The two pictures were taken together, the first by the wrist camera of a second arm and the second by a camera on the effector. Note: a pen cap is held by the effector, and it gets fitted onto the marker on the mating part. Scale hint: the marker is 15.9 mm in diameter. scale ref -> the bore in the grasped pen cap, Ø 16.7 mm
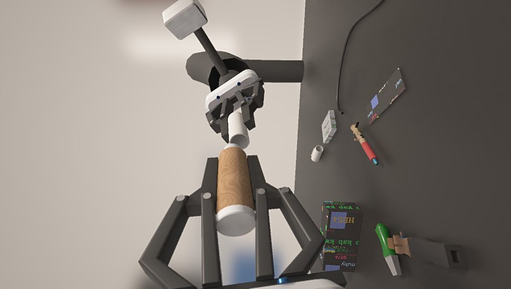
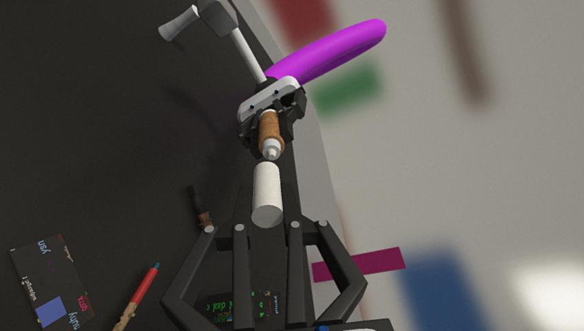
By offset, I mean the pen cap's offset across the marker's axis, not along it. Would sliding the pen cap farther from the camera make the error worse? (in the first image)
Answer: Yes

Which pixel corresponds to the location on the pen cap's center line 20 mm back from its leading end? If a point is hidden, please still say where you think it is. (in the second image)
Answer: [266, 188]

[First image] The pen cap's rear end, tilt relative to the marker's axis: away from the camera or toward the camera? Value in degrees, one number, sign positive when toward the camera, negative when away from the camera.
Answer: -0.3

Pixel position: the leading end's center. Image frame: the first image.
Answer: [239, 142]

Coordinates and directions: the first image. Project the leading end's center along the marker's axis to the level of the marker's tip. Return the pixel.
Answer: [240, 148]

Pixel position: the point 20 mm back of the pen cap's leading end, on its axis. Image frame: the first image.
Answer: [238, 131]

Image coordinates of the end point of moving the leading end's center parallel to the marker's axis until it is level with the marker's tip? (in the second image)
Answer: [266, 164]

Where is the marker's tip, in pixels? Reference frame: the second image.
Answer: [271, 157]

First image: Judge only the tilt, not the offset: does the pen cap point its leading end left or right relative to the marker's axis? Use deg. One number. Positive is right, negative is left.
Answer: +0.7

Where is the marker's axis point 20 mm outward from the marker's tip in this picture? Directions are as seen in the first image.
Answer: [231, 134]

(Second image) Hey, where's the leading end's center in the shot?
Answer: [266, 171]

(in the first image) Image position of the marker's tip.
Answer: [232, 146]

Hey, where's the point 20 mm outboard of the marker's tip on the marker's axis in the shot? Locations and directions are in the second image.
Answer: [272, 171]
